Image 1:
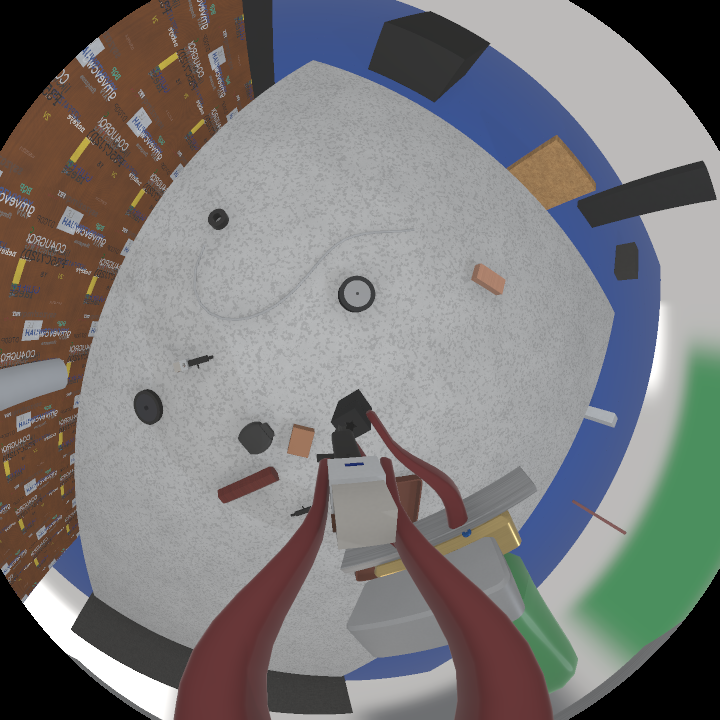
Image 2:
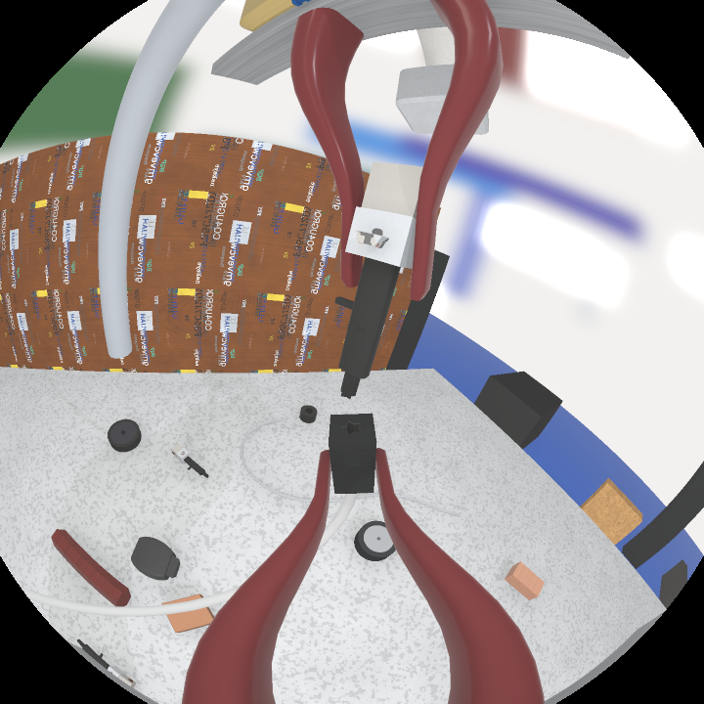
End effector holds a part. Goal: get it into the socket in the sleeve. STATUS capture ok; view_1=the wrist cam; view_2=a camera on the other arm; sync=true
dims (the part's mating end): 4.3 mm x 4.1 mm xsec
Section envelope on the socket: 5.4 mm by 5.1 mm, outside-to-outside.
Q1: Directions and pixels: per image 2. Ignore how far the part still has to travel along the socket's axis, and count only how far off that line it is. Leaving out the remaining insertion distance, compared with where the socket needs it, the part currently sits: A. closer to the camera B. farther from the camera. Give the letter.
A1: B
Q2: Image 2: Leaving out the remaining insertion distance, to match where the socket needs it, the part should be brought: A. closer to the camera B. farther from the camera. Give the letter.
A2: A
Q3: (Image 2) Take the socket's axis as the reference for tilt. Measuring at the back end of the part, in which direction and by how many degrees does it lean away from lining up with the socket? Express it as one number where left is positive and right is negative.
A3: -15°
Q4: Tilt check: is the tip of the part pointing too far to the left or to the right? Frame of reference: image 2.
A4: left
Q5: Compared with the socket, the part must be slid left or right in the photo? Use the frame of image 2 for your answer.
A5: Right
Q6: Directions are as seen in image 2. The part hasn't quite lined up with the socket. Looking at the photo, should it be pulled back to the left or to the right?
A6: It should be pulled back to the right.
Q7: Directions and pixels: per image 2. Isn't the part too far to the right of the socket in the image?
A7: No
